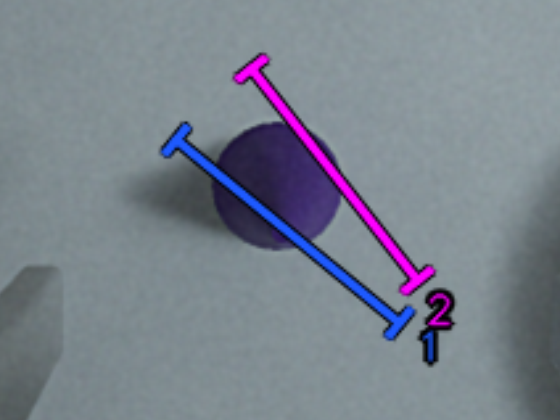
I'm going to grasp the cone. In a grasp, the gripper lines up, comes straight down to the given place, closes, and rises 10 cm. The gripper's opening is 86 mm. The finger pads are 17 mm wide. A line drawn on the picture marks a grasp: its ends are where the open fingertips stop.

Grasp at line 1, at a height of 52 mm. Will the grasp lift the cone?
Yes.
